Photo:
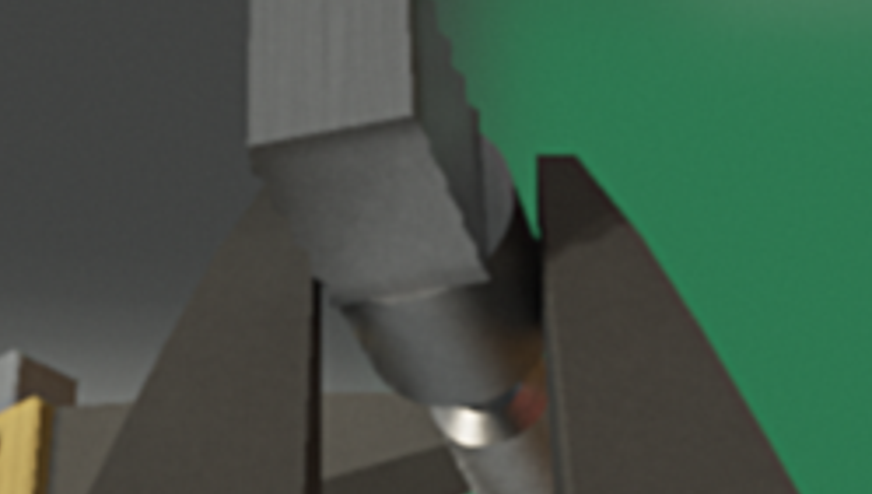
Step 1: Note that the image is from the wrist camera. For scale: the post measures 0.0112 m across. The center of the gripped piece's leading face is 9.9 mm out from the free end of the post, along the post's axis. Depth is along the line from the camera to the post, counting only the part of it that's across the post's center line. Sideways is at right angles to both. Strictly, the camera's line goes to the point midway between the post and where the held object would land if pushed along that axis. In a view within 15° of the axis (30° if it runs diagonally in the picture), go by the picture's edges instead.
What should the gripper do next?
It's lined up and straight, so slide it straight on.
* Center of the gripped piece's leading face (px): (460, 319)
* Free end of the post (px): (484, 377)
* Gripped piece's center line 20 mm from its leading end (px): (397, 189)
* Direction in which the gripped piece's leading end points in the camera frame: [0.26, 0.54, 0.80]
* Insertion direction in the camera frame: [0.25, 0.54, 0.80]
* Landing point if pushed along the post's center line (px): (486, 374)
